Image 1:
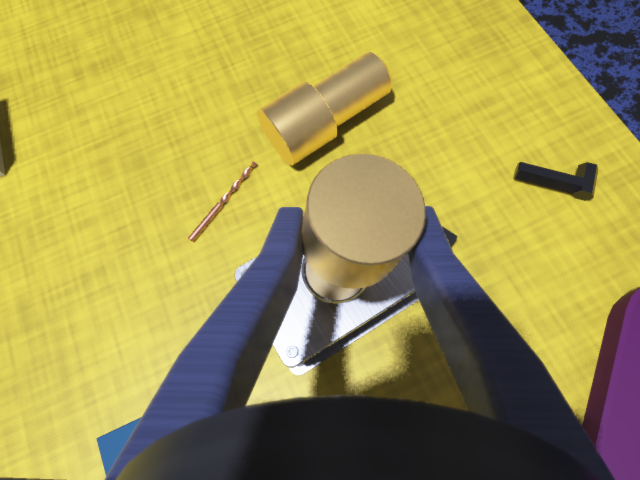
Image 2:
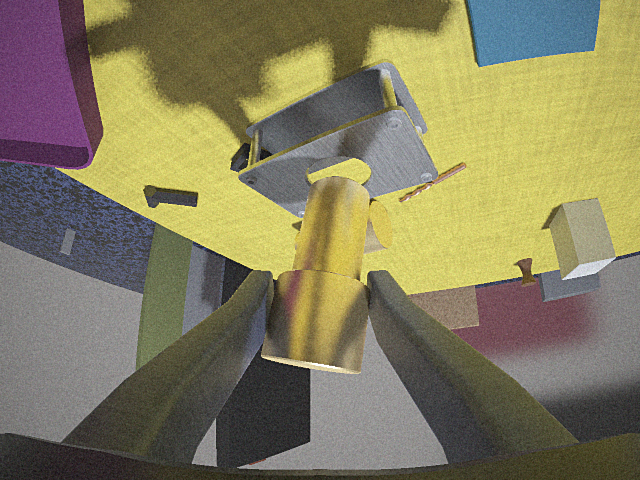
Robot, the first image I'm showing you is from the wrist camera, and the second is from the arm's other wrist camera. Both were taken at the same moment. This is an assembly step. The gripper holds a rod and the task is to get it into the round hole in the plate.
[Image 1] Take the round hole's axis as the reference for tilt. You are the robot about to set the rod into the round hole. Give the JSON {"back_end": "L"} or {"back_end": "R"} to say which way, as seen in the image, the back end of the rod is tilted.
{"back_end": "R"}
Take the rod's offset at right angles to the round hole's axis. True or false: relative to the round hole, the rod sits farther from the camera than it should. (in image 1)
False
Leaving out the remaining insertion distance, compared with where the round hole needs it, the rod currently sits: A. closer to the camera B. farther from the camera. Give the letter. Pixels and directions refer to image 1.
A
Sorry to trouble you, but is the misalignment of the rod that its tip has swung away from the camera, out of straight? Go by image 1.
Yes
